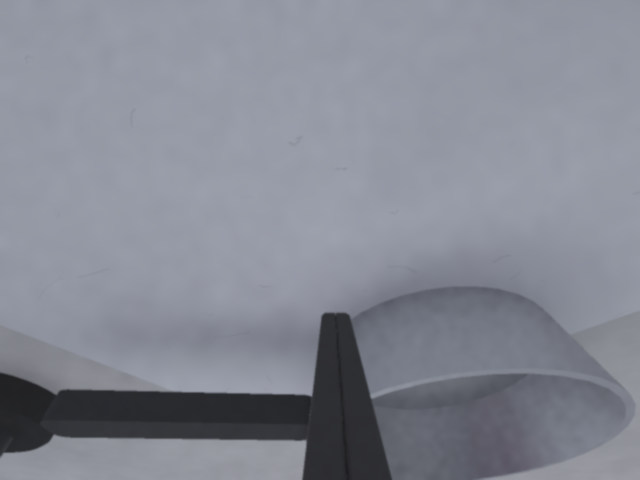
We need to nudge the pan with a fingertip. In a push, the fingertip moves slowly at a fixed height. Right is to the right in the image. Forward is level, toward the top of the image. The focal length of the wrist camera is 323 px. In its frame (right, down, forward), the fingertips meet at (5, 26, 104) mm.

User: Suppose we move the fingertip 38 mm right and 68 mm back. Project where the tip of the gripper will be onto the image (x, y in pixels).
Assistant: (412, 408)

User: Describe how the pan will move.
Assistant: It slides along with almost no turn.

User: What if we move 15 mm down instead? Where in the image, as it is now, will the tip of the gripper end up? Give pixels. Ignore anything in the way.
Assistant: (332, 285)

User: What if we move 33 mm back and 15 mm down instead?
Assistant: (330, 337)
